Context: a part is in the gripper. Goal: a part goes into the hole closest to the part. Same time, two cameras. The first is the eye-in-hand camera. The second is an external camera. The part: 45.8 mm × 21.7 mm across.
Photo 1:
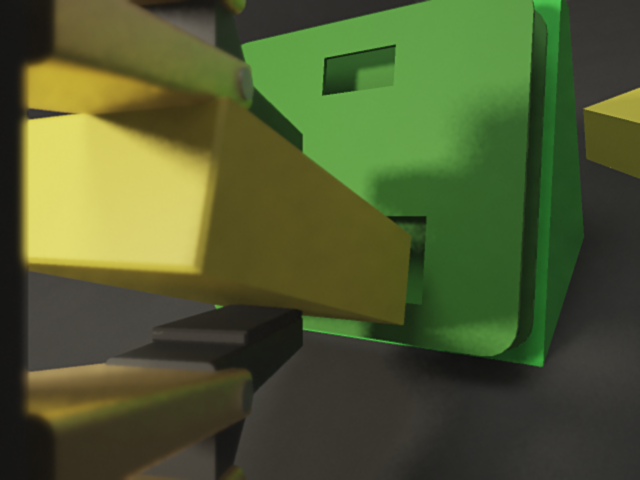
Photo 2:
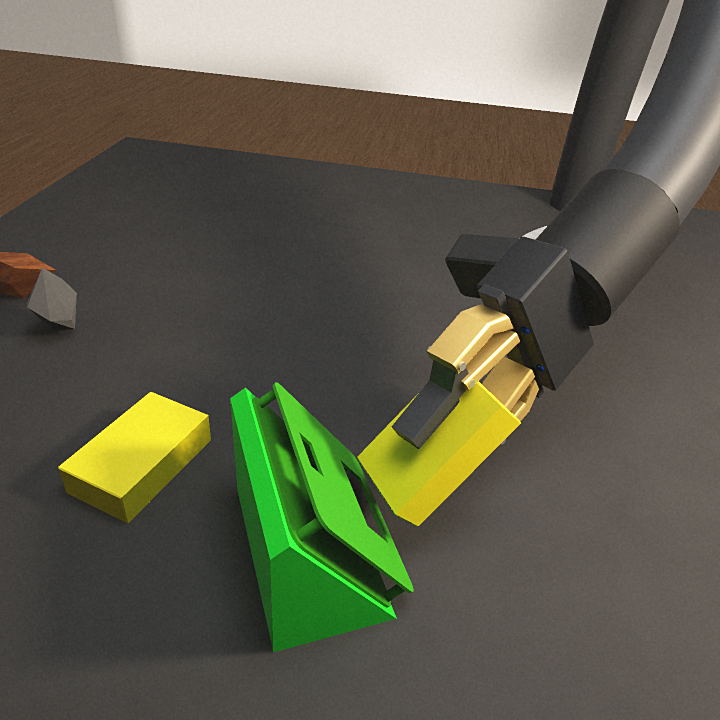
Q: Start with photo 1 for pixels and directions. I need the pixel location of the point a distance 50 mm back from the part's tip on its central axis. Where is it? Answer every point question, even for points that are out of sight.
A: (202, 231)
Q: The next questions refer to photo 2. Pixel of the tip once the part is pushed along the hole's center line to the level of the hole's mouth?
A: (368, 503)
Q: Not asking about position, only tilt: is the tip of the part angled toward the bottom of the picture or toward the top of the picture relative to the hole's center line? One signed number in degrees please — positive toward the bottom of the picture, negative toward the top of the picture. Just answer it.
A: 11.4
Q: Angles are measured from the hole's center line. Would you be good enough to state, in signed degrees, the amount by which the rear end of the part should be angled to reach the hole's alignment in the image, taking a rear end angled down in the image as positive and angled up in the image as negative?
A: +11.4°
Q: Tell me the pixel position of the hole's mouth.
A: (363, 500)
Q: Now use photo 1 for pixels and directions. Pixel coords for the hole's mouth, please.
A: (346, 255)
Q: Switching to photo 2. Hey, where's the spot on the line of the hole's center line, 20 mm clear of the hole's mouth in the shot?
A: (394, 479)
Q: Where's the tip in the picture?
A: (386, 491)
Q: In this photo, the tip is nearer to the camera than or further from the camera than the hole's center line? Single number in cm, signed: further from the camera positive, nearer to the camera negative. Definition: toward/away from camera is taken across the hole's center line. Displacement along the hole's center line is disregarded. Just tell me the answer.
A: 0.48
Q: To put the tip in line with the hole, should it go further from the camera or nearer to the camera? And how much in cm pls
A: nearer, 0.48 cm
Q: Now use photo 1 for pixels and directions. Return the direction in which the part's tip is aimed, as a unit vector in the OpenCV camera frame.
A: [0.44, 0.22, 0.87]
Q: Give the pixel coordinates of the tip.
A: (323, 275)
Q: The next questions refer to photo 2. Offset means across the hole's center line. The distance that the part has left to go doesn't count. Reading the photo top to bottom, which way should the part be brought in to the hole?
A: Toward the top
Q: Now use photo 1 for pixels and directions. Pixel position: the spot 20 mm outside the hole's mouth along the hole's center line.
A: (303, 252)
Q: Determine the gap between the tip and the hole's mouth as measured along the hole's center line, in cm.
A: 1.19 cm
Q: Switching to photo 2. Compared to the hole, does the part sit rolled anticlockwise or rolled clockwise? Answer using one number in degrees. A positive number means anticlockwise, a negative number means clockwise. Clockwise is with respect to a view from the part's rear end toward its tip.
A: 1.8
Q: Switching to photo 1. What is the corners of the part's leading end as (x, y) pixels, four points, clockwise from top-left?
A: (256, 235), (409, 238), (401, 322), (246, 307)
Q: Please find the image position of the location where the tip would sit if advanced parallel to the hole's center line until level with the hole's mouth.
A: (347, 275)
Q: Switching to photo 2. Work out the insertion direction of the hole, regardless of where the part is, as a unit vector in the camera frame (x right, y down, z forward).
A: [-0.81, 0.57, 0.11]
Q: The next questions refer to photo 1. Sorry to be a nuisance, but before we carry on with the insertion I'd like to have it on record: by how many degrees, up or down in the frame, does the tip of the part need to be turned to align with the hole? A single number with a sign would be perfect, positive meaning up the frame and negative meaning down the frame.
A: +8.9°
